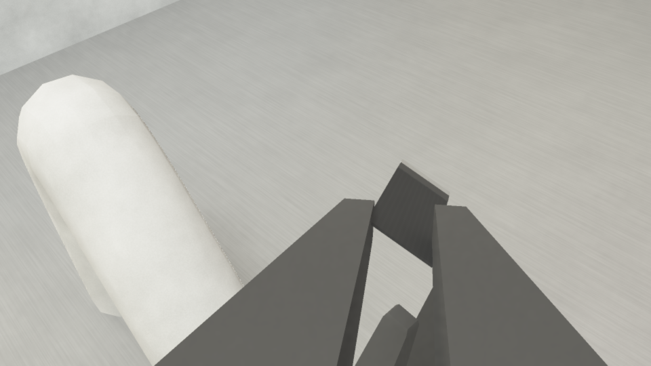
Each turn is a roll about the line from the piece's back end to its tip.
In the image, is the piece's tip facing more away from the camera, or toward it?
Away
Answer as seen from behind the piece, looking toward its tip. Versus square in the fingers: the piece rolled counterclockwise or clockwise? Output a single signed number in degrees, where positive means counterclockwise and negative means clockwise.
-31
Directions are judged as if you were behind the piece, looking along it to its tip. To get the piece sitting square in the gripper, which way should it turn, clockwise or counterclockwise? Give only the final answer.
Counterclockwise
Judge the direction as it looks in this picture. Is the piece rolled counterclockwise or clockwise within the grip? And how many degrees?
31° clockwise
